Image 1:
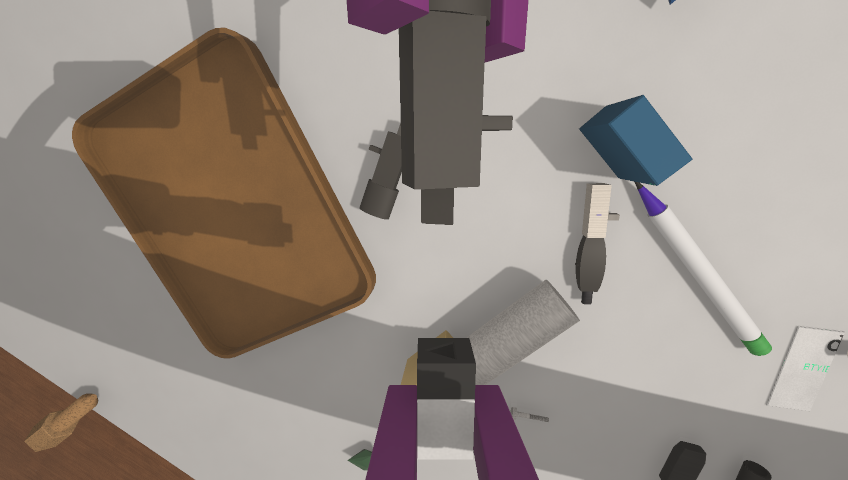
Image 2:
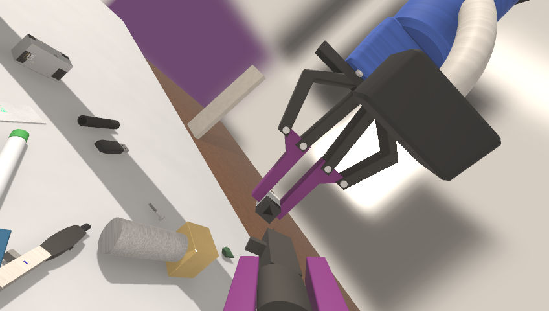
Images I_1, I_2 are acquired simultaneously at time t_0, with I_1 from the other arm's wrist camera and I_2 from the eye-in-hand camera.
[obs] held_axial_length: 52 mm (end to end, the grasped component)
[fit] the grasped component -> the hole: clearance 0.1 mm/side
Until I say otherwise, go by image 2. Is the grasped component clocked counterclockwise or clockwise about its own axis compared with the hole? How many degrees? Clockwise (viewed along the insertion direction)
counterclockwise, 16 degrees
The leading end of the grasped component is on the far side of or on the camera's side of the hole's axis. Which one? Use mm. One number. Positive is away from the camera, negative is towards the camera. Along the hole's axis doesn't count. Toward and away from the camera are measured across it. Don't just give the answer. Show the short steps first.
Image 2: tip at (273, 234), hole at (268, 211)
Image 1: tip at (438, 222), hole at (445, 349)
Let g be the gap along the axis, d the offset away from image 2's camera, and s the offset to the right in image 2
s ≈ 2.9 mm
In image 2 it looks 11.2 mm out along the axis: 0.4 g + 0.92 d - 0.02 s = 11.2
In image 1 it looks 24.3 mm out along the axis: 0.87 g + 0.33 d - 0.36 s = 24.3
Solving: g = 29.3 mm, d = -0.5 mm
Answer: -0.5
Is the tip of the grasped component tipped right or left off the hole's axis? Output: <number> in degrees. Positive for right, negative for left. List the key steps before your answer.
Tip at (273, 234)
30 mm back along its center line: (279, 271)
If it were straight, that would be at (275, 275)
The difference has a component of 4.1 px right
At about 2.65 px/mm, that's 4.1 / 2.65 = 1.5 mm
Its tail end leans asin(1.5 / 30) = 3° that way, so its tip points left
Answer: -3
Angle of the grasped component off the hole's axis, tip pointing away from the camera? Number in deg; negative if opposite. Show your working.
If it were straight, the grasped component would be seen about 29° from end-on
It's seen about 26° from end-on
Its tail end leans 29 - 26 = 3° towards the camera, so its tip points away from the camera
Answer: +3
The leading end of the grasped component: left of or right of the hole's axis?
right
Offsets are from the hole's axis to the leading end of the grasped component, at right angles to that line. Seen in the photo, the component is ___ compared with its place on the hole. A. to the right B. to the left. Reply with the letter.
A
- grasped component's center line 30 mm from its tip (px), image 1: (440, 56)
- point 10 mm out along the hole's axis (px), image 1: (445, 308)
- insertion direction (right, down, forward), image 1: [0.00, 0.98, 0.21]
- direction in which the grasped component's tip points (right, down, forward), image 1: [0.00, 0.96, 0.28]
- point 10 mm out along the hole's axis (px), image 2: (268, 218)
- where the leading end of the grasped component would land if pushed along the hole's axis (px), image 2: (272, 210)
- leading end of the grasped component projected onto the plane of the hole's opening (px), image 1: (437, 355)
